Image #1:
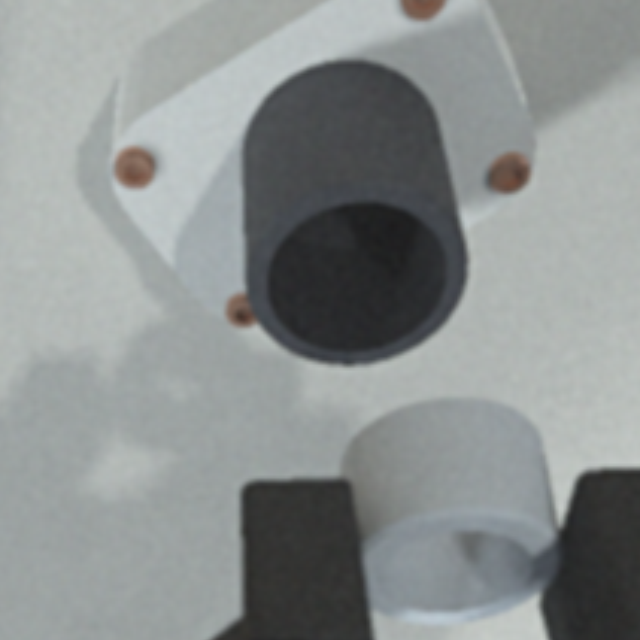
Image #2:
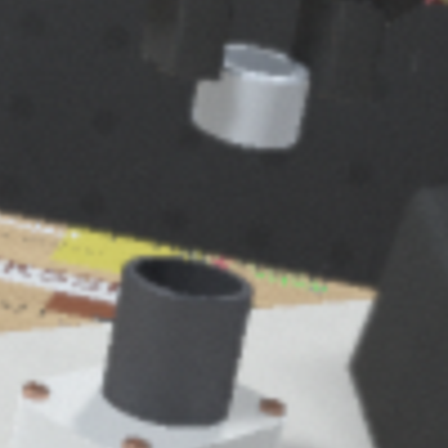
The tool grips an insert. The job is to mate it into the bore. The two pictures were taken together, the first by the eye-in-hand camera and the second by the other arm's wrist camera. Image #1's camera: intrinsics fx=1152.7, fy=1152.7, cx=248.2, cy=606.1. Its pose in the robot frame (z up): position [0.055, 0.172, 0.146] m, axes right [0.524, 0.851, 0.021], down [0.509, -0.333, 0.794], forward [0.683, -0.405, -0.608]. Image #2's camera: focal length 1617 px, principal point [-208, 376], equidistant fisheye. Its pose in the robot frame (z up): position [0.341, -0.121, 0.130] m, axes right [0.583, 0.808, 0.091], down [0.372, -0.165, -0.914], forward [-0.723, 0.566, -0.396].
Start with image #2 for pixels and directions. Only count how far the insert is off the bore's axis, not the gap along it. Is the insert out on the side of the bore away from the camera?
Yes
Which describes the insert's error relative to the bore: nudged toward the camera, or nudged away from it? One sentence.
It's nudged away from the camera.
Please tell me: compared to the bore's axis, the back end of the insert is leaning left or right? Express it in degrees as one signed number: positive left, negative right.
-2
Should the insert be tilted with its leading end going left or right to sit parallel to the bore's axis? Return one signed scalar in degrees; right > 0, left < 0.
2
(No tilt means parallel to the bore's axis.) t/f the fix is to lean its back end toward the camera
false
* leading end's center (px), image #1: [440, 464]
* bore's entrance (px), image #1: [356, 281]
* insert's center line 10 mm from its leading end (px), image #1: [450, 540]
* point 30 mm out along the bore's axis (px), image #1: [377, 449]
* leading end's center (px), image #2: [244, 126]
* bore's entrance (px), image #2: [188, 276]
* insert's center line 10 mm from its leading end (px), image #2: [254, 81]
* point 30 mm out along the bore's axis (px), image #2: [213, 140]
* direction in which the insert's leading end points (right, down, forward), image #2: [-0.10, 0.86, 0.50]
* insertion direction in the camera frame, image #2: [-0.09, 0.91, 0.40]
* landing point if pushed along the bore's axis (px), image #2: [216, 277]
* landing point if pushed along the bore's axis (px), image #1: [408, 276]
